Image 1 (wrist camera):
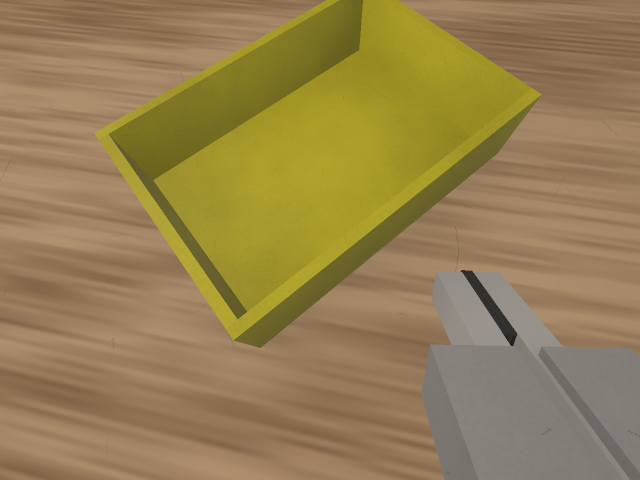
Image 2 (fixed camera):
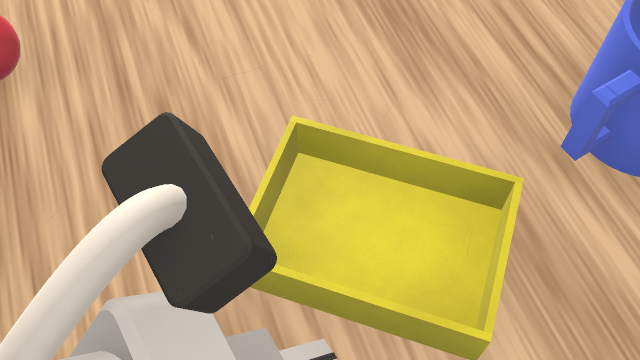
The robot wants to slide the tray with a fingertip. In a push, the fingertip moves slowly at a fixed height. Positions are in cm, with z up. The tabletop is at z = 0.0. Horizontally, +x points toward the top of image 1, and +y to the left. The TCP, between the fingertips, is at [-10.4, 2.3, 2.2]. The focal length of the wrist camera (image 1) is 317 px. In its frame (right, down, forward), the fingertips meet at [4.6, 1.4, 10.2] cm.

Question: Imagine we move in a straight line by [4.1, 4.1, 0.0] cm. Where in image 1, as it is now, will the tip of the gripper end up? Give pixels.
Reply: [333, 179]

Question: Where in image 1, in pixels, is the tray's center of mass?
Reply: [318, 152]

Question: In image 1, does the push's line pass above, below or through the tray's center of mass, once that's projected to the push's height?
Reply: Below it

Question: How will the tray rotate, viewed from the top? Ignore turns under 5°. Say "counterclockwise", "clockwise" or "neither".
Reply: clockwise

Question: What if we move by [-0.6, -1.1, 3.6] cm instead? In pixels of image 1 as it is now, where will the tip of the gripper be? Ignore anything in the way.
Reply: [587, 266]

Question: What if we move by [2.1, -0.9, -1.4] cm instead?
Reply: [464, 238]
